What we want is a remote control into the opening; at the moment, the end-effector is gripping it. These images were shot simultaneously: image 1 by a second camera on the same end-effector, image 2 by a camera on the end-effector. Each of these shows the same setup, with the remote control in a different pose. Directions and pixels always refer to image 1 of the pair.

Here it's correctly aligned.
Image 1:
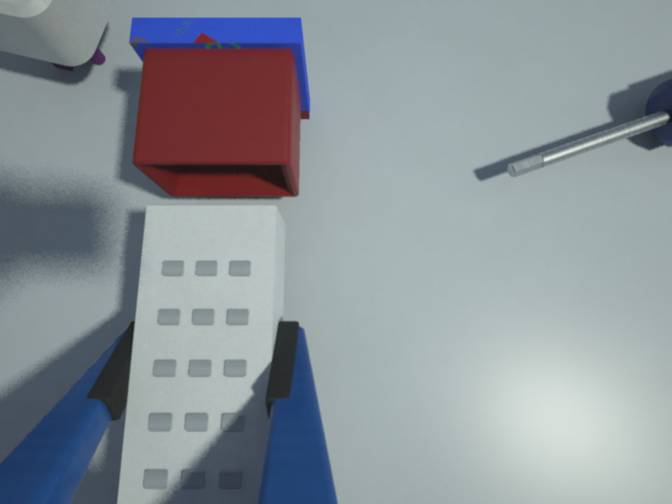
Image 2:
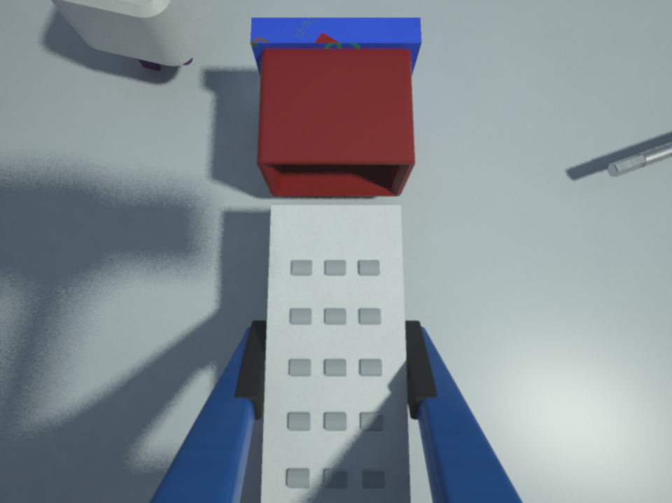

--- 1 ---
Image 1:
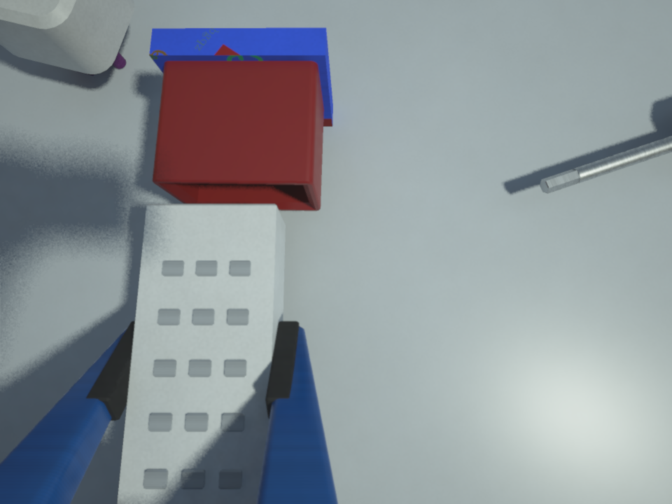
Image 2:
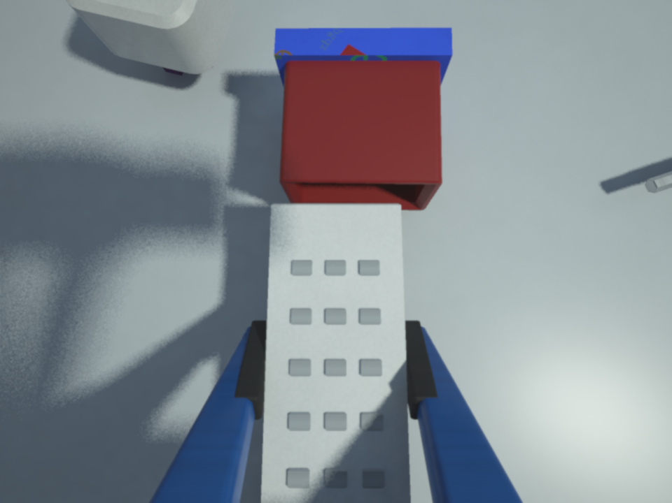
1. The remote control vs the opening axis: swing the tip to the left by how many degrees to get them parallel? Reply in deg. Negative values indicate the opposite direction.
-1
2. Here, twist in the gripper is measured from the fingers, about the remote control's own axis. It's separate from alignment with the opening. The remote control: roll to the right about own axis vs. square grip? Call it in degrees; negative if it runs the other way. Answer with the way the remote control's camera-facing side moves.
0
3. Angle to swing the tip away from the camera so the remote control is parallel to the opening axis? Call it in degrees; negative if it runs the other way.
-3
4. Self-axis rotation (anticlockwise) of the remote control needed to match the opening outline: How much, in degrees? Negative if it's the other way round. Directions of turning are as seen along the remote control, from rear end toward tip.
+2
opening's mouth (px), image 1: (244, 197)
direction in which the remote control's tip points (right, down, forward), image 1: [0.00, -0.98, 0.20]

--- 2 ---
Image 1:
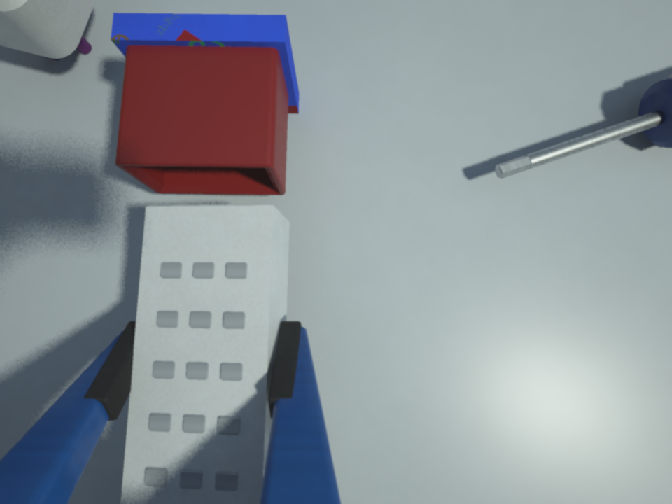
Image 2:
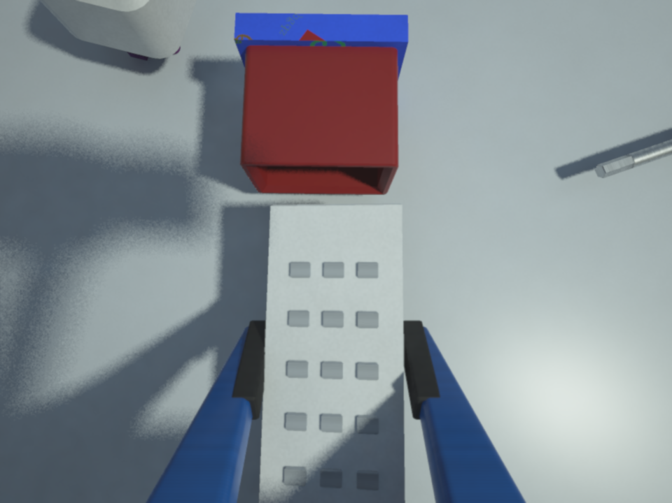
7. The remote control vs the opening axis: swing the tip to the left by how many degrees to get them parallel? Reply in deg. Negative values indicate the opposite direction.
0
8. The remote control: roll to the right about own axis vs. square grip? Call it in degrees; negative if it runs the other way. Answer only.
-6
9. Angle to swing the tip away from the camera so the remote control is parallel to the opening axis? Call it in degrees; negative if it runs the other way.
0
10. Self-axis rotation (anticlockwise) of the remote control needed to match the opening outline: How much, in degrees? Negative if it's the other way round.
-6
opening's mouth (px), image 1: (208, 181)
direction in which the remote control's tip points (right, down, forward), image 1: [0.01, -0.99, 0.15]

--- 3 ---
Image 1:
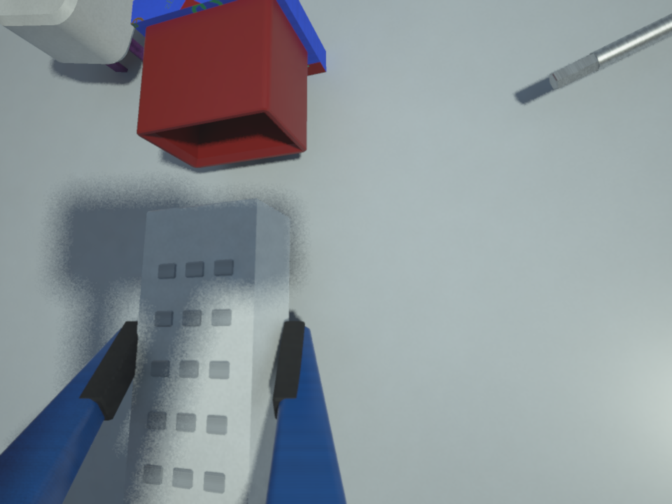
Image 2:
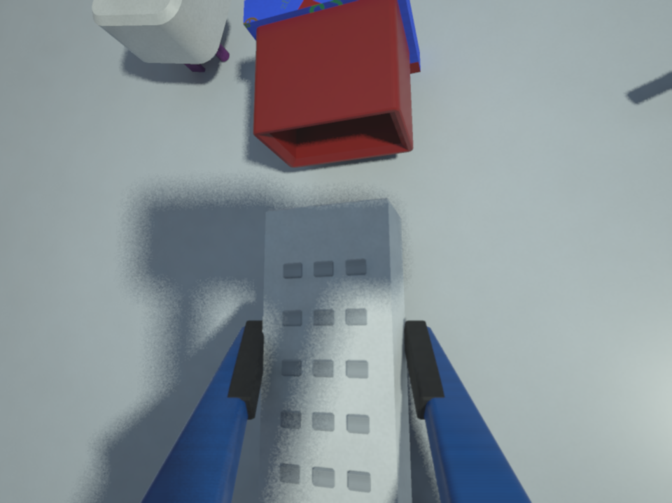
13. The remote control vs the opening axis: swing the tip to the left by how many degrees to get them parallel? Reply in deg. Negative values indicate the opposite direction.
0
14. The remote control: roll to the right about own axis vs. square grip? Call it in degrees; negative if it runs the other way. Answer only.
-18
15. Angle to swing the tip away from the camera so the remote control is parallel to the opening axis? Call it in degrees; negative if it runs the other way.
0
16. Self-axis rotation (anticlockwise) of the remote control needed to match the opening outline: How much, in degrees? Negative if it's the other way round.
0
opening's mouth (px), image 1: (225, 143)
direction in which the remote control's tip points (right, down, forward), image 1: [-0.01, -0.98, 0.18]

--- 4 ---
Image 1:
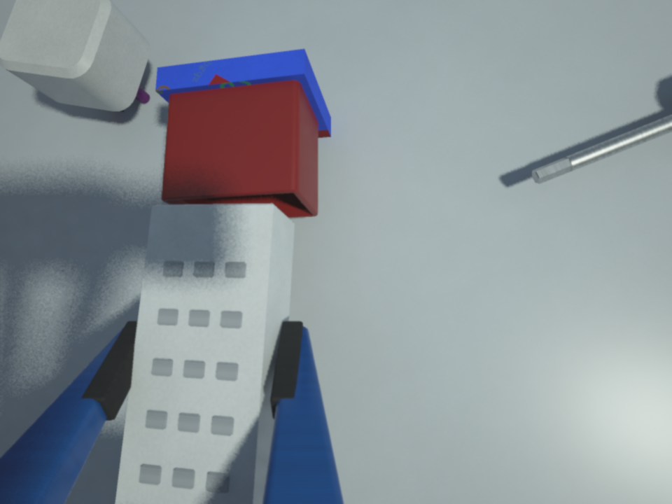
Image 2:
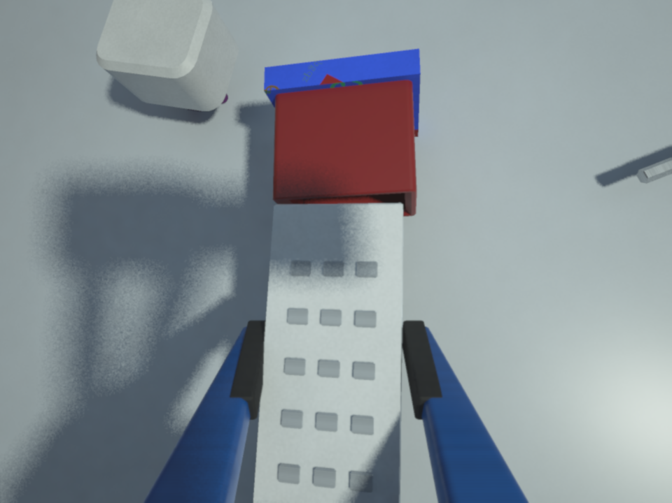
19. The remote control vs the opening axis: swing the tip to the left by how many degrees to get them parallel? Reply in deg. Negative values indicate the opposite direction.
+2
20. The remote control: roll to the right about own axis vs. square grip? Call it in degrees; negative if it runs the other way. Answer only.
-10
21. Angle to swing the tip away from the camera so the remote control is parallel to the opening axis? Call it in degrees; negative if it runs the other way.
+1
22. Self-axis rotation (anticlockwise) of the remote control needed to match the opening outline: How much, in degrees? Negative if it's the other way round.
0
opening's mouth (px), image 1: (244, 208)
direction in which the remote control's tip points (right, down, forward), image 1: [0.04, -0.98, 0.17]
